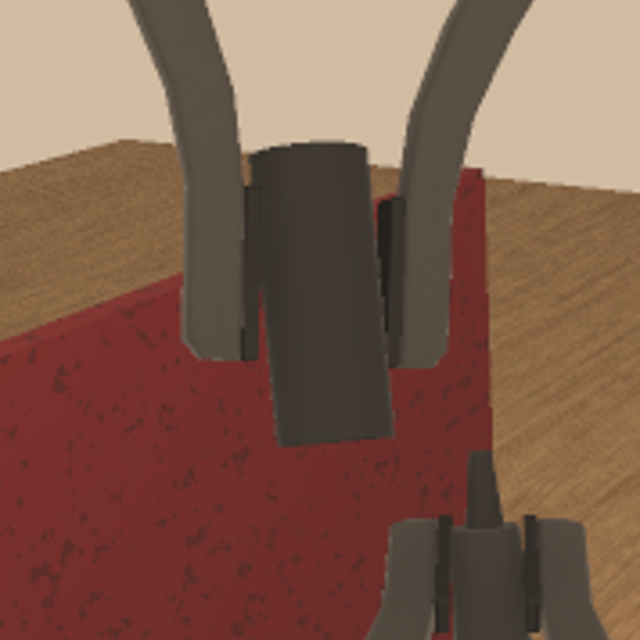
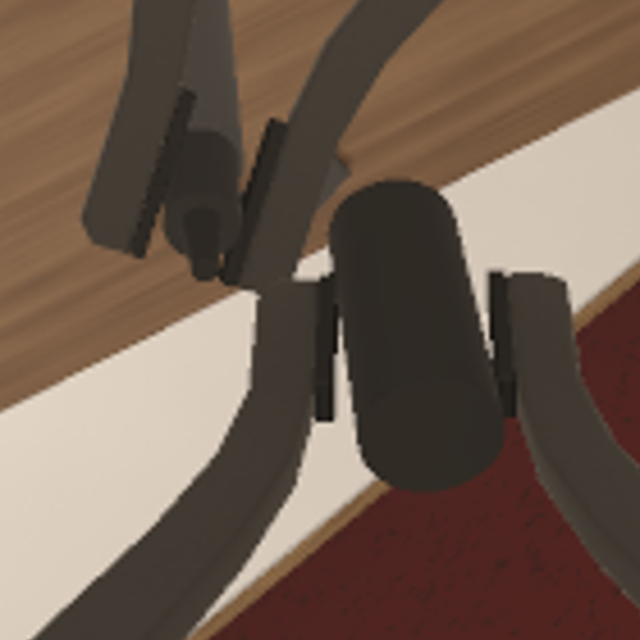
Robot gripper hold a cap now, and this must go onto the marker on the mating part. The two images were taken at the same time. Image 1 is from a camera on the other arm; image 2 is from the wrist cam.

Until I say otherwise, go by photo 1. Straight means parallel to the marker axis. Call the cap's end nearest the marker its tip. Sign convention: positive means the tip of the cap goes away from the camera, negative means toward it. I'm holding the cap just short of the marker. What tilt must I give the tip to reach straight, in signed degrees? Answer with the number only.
4
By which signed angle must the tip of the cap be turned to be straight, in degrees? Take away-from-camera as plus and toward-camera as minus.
+4°
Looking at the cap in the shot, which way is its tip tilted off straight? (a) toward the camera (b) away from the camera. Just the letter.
a
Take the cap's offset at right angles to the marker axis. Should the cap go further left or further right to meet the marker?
right
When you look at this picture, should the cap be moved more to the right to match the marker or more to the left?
right
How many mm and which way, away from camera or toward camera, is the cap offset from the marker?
10.7 mm toward the camera.
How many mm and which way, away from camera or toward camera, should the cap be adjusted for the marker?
10.7 mm away from the camera.
